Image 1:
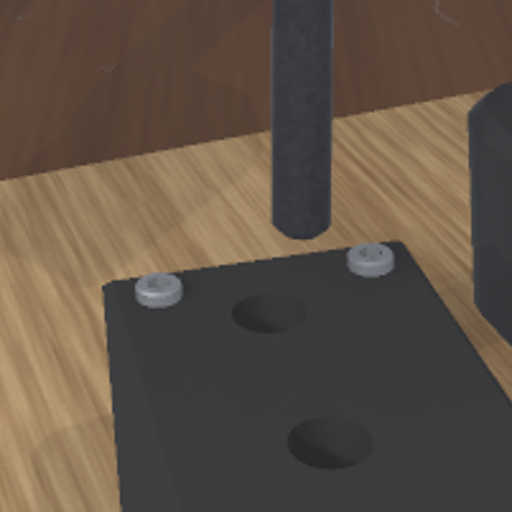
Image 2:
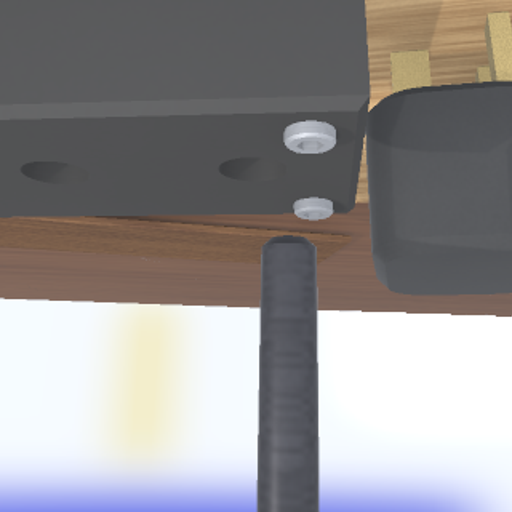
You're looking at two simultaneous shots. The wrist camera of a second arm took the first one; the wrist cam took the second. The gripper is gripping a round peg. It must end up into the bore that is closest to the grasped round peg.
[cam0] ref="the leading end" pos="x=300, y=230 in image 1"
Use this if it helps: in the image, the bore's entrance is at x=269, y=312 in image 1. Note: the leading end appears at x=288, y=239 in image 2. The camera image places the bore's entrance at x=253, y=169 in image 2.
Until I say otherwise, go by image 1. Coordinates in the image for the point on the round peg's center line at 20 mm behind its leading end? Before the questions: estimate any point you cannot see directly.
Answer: x=302, y=52

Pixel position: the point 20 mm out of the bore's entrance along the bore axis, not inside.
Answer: x=258, y=133

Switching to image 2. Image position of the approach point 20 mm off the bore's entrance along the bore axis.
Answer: x=250, y=358

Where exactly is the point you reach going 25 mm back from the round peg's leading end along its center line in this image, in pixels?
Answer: x=288, y=485

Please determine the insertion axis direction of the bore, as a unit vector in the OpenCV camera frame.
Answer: [0.01, -0.92, 0.40]

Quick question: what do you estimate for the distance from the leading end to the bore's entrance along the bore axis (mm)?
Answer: 6.7 mm

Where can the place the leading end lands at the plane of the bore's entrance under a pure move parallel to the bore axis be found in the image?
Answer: x=288, y=183

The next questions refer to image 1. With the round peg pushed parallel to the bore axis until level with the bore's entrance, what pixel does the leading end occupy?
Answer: x=304, y=288

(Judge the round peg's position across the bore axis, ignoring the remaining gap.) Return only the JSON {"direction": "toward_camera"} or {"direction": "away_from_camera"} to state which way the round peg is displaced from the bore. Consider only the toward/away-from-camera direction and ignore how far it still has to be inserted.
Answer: {"direction": "away_from_camera"}

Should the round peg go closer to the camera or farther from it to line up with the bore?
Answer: Closer

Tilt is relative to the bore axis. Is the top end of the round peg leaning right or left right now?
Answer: Right

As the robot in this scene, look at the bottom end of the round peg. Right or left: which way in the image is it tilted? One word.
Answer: left

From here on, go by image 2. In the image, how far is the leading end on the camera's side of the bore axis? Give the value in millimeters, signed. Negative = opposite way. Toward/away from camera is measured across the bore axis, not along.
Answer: -4.5

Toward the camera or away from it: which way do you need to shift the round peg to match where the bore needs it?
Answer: Toward
